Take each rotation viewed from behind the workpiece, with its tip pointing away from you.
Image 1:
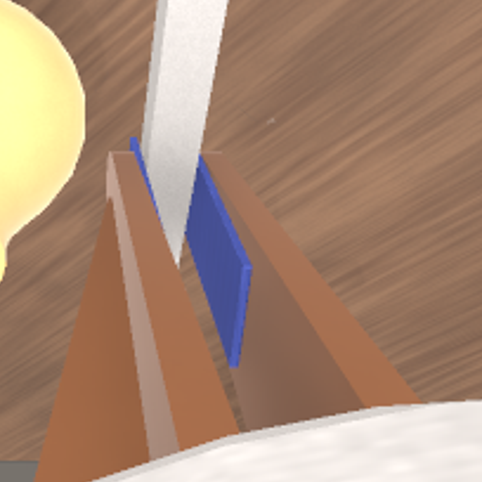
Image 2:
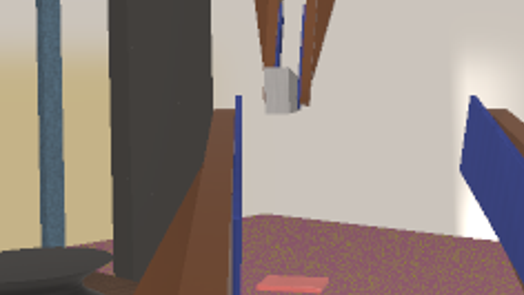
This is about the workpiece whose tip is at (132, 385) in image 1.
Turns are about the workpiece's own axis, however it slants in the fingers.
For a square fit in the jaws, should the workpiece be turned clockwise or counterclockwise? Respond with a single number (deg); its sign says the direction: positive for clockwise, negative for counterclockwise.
-5
